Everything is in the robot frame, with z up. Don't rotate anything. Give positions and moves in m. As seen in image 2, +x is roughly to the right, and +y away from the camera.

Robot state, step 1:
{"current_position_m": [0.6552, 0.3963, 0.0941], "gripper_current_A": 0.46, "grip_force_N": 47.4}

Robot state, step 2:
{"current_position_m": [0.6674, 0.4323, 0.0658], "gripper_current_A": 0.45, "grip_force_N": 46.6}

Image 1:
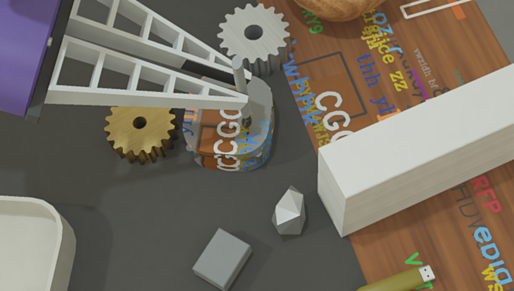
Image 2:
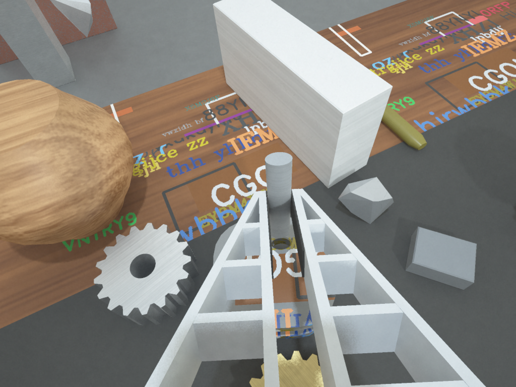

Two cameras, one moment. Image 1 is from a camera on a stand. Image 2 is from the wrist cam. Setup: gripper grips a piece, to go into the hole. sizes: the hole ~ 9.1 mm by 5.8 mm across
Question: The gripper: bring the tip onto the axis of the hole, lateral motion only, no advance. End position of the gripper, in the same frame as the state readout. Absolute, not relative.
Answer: [0.6677, 0.4318, 0.0658]
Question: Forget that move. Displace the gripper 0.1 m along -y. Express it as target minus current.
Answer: [0.0000, -0.1000, 0.0000]
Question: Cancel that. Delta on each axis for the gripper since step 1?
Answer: [0.0122, 0.0360, -0.0283]
